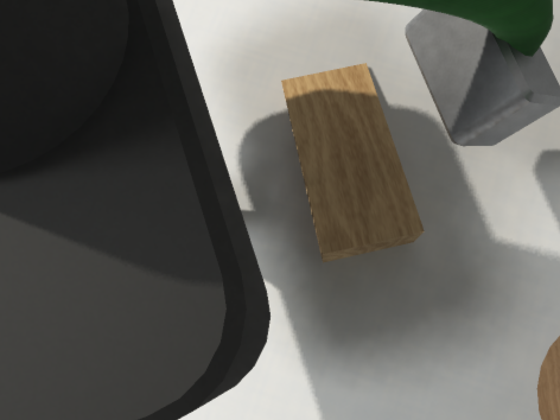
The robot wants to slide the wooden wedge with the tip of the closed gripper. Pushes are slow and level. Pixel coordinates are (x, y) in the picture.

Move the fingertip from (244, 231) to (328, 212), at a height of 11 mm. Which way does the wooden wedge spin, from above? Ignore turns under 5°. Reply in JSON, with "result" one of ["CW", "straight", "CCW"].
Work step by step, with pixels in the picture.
In the picture, it goes mostly right.
The center of mass is at (351, 176).
The push's line passes below the center of mass.
Pushing right, below the center of mass, turns it counterclockwise.
Answer: {"result": "CCW"}
